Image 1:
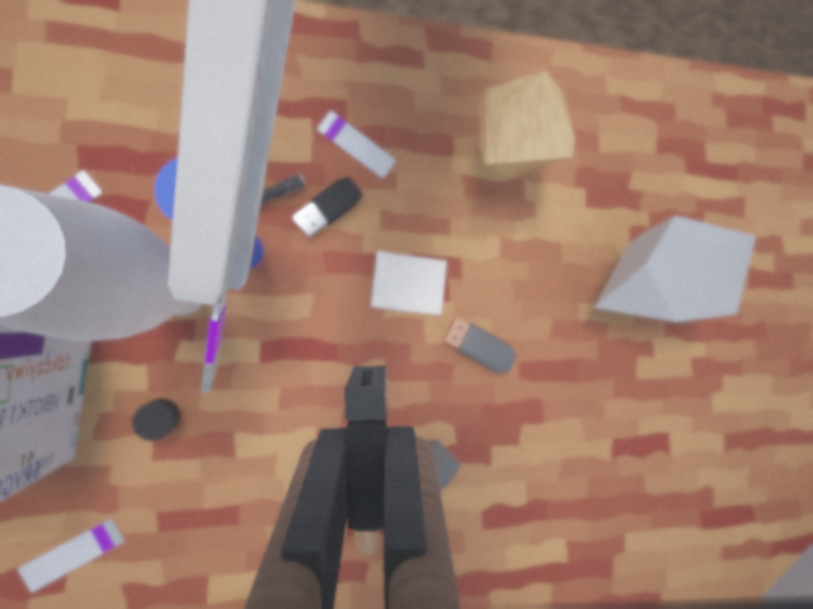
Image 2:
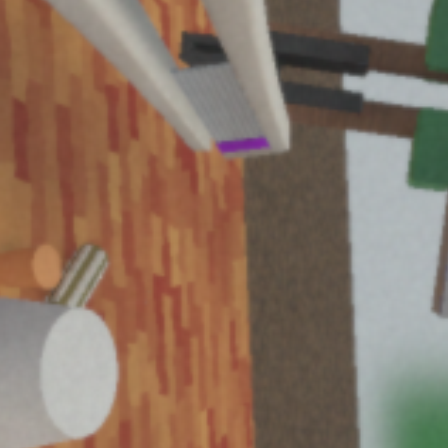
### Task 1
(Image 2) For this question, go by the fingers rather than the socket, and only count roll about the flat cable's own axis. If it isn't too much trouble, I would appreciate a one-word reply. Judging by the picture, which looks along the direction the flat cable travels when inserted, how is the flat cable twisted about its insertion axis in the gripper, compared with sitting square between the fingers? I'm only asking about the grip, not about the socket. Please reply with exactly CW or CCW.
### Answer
CCW
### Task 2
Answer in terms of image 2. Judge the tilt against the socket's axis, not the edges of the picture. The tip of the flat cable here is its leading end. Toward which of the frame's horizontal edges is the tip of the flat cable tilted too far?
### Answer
Toward the bottom edge
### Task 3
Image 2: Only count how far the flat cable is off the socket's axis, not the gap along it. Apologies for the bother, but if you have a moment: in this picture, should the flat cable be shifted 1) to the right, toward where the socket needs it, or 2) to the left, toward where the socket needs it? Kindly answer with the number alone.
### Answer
2
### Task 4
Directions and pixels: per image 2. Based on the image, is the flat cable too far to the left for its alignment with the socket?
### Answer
No
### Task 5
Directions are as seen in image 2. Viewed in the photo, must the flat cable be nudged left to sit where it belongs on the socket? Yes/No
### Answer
Yes
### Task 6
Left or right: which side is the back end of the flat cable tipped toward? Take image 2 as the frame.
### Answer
Right
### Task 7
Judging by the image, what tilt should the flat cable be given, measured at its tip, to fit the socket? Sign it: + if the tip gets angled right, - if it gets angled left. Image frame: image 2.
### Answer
5°
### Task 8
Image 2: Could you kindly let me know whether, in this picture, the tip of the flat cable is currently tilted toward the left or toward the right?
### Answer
The tip is tilted toward the left.
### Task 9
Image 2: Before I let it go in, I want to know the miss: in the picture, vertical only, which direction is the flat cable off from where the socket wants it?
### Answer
Down
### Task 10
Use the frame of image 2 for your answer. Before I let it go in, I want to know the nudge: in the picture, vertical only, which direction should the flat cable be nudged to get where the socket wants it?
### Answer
Up
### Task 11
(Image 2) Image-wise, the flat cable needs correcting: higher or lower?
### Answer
Higher
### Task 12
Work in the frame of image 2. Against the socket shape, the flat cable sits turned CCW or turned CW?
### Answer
CCW
